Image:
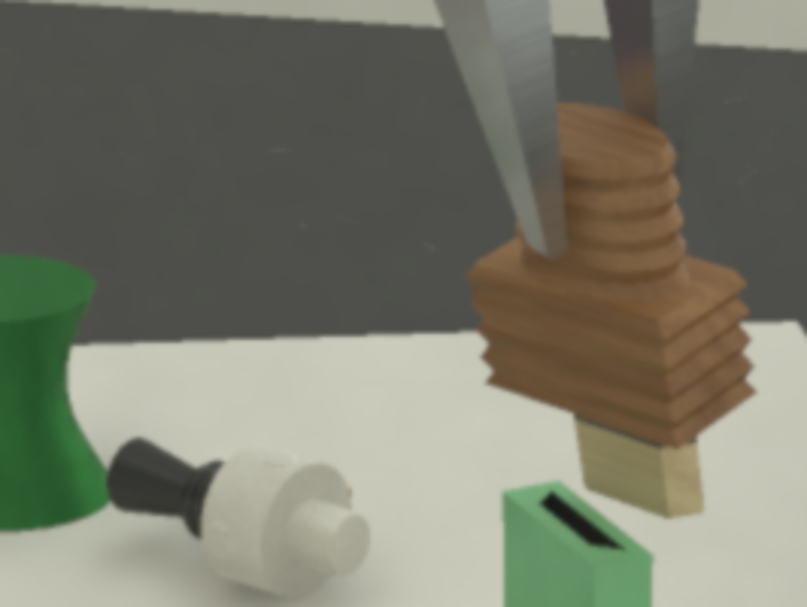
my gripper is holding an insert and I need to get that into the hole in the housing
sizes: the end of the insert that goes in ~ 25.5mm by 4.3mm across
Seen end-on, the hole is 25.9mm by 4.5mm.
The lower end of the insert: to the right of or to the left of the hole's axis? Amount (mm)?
9 mm right

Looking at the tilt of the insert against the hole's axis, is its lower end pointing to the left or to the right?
right

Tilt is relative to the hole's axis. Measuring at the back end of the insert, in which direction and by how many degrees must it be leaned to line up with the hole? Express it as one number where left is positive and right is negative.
-7°

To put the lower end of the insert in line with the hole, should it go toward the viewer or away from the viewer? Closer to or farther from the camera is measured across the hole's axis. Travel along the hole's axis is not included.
toward

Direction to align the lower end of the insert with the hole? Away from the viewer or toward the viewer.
toward

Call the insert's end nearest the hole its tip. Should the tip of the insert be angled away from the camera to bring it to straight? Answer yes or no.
no

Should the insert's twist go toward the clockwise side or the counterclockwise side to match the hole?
clockwise

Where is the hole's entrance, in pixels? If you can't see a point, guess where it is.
(576, 522)

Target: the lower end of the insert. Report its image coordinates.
(635, 498)

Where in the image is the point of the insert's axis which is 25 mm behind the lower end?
(616, 360)

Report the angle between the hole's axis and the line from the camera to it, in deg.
66

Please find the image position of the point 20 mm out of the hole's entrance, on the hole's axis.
(576, 403)

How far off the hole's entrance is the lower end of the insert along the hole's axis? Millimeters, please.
2 mm

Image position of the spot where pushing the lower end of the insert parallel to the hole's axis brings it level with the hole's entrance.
(634, 511)

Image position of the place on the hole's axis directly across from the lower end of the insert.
(576, 509)

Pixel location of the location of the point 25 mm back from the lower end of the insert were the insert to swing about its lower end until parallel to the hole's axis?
(637, 350)
